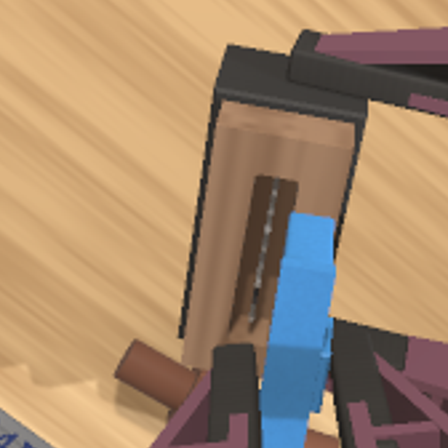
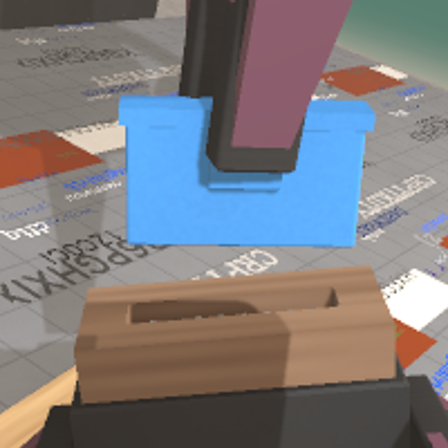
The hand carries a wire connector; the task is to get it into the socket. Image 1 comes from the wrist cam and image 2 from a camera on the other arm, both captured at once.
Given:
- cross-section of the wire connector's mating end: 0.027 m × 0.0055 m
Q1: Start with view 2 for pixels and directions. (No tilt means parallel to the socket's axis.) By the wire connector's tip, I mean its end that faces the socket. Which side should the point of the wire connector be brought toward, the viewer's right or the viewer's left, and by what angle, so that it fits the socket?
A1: The viewer's right, 6°

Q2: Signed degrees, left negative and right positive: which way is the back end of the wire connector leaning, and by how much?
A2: +6°

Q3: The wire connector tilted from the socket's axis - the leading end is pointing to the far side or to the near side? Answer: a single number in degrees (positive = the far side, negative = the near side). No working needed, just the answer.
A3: 0

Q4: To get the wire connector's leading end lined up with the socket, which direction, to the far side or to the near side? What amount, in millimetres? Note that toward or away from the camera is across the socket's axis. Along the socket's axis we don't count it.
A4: 5.2 mm to the far side

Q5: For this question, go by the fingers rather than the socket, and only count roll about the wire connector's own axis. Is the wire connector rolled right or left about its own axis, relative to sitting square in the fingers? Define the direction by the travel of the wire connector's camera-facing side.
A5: left
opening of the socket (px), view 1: (261, 264)
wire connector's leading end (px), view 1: (296, 310)
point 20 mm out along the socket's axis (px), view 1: (246, 354)
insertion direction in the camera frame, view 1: [0.06, -0.50, 0.86]
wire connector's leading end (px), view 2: (240, 238)
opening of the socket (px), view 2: (232, 305)
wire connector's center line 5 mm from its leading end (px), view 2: (242, 199)
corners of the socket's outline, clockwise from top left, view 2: (128, 303), (333, 286), (339, 306), (125, 324)
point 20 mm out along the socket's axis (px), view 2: (219, 158)
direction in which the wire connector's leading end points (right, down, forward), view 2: [-0.04, 0.92, 0.40]
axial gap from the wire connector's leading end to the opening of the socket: 11.5 mm
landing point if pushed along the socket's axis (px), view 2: (246, 322)
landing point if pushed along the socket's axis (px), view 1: (301, 261)
